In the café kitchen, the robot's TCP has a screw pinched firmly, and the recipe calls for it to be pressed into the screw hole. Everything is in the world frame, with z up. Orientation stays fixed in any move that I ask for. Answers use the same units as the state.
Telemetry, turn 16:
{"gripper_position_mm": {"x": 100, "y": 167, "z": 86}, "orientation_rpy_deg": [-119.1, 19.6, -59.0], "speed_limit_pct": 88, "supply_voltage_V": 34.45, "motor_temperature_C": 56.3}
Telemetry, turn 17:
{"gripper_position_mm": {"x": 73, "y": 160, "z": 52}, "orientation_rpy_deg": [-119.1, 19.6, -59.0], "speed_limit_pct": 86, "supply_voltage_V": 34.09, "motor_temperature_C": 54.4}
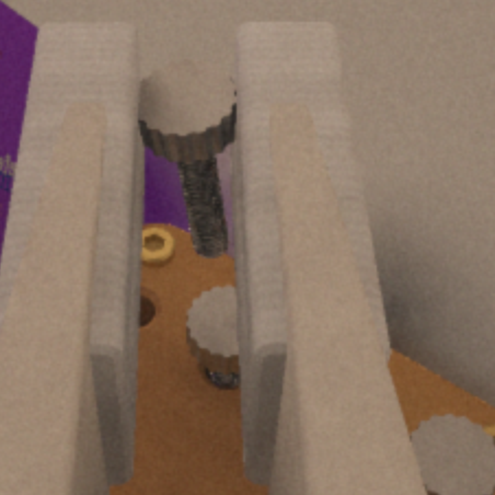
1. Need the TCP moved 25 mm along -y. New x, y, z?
{"x": 73, "y": 135, "z": 52}
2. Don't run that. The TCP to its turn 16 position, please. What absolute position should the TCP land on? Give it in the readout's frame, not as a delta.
{"x": 100, "y": 167, "z": 86}
